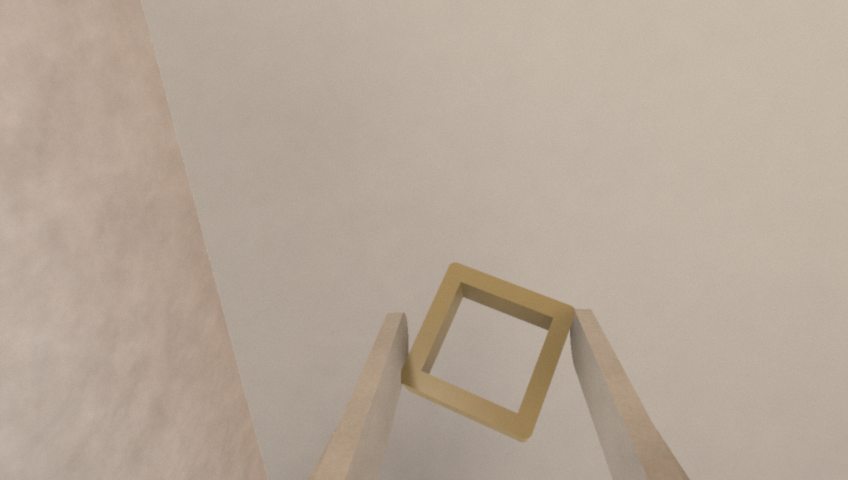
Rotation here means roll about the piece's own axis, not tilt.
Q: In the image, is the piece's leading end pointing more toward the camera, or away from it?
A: Away
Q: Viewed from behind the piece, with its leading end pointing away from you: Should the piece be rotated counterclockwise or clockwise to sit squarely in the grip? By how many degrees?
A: Counterclockwise, 23.7 deg
